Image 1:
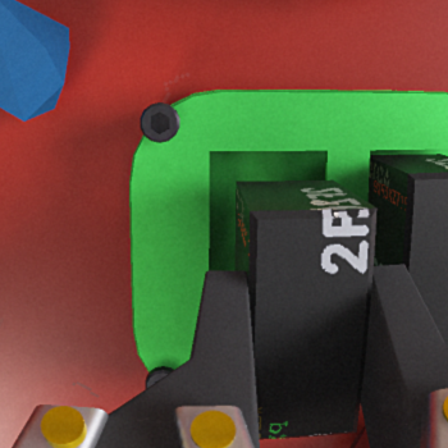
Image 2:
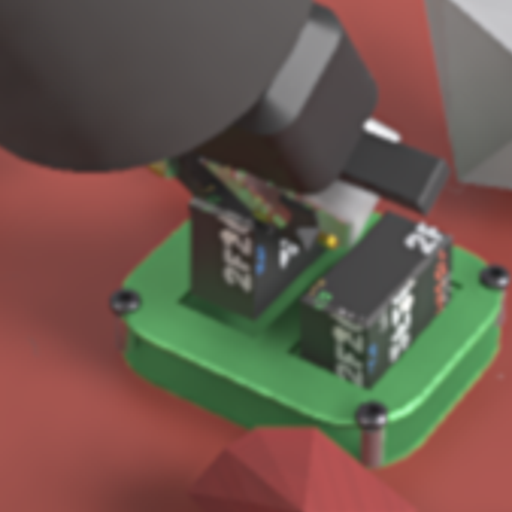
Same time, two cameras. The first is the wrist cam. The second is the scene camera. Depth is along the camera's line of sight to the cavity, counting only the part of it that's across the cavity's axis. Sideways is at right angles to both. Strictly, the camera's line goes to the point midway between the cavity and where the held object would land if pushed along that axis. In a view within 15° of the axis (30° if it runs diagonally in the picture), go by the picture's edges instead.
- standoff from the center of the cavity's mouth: 3.7 mm

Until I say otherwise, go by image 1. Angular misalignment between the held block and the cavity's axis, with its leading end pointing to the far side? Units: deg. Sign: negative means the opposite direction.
1
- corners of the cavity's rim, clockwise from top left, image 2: (174, 302), (276, 206), (353, 238), (255, 339)
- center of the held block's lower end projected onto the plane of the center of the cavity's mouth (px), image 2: (267, 280)
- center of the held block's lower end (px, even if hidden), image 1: (281, 275)
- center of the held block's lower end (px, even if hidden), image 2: (267, 266)
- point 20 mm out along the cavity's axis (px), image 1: (283, 296)
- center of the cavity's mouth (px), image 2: (266, 270)
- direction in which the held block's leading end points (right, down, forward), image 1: [0.00, -0.05, 1.00]
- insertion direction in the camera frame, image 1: [0.00, -0.06, 1.00]
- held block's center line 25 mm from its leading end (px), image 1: (309, 334)
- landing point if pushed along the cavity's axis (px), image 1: (278, 269)
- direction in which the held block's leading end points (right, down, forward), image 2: [-0.03, 0.88, 0.47]
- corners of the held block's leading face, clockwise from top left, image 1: (240, 185), (326, 184), (317, 356), (237, 359)
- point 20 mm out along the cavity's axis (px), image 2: (265, 196)
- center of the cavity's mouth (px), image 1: (267, 256)
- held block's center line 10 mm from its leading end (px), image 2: (267, 229)

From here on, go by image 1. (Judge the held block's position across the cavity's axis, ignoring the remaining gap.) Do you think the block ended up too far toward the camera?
No

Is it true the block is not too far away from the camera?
No

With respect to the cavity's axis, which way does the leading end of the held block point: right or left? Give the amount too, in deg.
0°

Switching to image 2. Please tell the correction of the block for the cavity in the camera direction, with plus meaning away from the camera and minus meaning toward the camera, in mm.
+3.2 mm
